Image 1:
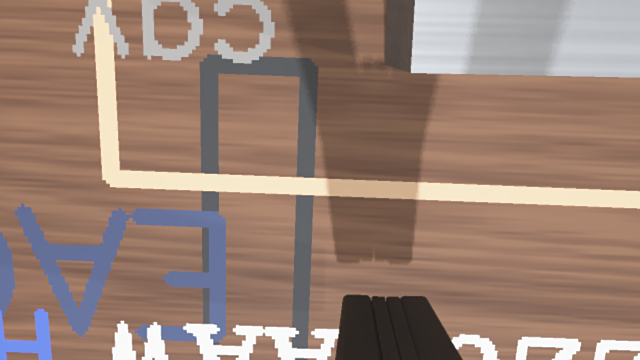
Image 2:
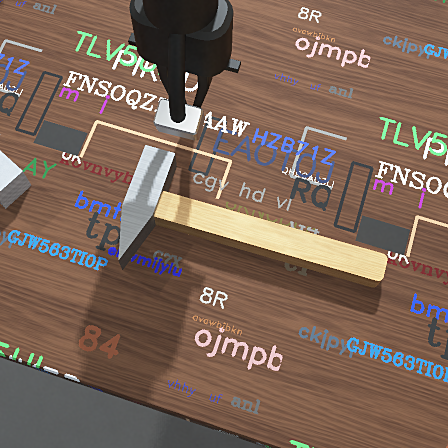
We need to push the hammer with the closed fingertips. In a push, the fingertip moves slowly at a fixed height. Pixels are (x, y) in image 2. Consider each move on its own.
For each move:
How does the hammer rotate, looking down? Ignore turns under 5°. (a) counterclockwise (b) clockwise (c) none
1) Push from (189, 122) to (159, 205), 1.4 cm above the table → c
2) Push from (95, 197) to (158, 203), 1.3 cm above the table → c
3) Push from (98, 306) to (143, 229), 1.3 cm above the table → c
